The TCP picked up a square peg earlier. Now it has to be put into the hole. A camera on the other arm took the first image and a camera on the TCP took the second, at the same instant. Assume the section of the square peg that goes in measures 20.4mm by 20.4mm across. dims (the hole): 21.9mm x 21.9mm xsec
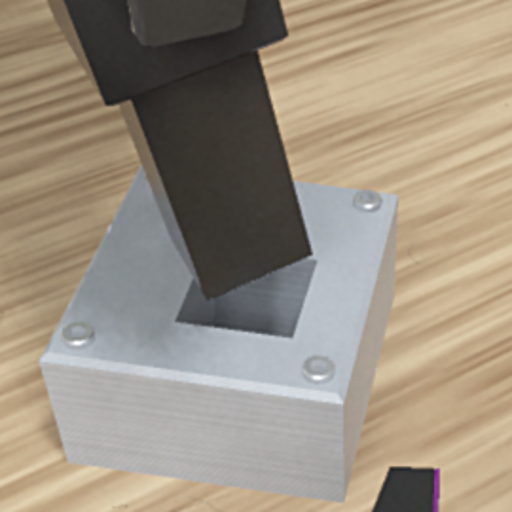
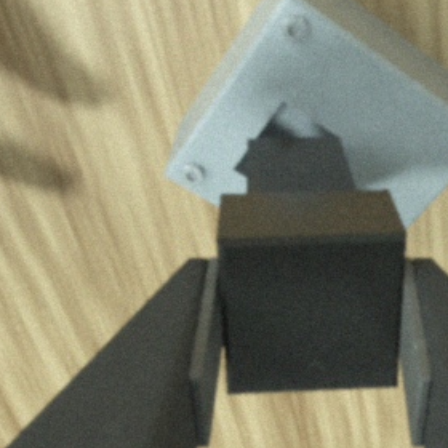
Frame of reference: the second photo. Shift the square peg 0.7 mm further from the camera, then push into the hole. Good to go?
No. Tilt the square peg's rear end 3 degrees to the left and 10 degrees further from the camera, pivoting on its tip. Turn it 35 degrees clockwise, as seen from its rear end. Then make that move, and slide it straight in.
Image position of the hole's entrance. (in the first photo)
(248, 289)
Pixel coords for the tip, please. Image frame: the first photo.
(241, 250)
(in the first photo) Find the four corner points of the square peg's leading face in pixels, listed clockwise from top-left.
(179, 242), (268, 205), (305, 258), (212, 299)
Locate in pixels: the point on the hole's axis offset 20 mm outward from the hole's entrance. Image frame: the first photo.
(241, 205)
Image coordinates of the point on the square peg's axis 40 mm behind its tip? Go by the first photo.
(178, 58)
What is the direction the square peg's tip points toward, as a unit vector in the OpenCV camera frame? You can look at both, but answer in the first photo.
[0.12, 0.65, 0.75]
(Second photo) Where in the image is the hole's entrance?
(295, 160)
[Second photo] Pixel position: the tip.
(293, 178)
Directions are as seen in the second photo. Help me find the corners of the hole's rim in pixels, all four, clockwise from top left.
(283, 100), (359, 150), (306, 214), (232, 169)
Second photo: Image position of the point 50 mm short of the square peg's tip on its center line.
(307, 278)
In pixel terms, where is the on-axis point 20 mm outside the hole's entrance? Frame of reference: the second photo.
(293, 203)
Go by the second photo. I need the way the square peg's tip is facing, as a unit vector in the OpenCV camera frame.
[-0.07, -0.47, 0.88]
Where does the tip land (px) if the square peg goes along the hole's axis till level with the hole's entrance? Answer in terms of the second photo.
(294, 157)
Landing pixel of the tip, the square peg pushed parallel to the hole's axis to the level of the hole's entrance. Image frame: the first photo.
(245, 291)
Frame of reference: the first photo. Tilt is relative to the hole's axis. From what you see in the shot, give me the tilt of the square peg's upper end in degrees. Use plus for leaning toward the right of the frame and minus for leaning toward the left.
-10°
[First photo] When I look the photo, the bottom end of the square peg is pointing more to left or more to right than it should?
right
